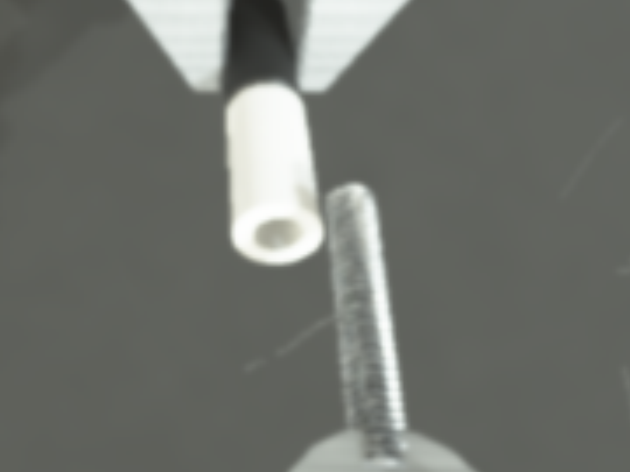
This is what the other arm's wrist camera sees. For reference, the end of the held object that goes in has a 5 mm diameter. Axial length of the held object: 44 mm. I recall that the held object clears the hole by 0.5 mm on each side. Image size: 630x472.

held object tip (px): (349,198)
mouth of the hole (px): (277,234)
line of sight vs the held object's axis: 55°
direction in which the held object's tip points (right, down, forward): [0.03, -0.76, 0.65]
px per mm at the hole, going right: 8.9
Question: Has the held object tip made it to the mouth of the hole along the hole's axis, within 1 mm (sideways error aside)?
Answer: yes
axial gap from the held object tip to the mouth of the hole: 0 mm
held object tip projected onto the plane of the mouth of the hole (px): (349,194)
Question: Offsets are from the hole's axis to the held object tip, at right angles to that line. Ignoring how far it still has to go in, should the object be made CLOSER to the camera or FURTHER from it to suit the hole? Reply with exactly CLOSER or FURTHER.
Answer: FURTHER
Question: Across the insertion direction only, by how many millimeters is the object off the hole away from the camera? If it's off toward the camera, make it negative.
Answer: -5 mm
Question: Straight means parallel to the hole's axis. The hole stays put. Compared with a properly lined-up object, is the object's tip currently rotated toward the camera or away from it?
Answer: The tip is rotated 7° toward the camera.
